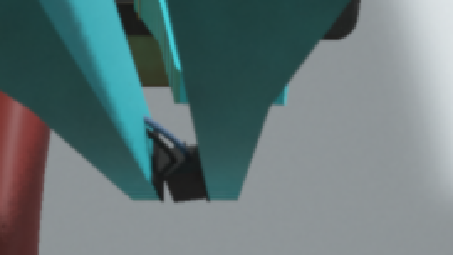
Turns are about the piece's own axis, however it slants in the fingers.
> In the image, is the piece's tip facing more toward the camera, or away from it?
Away
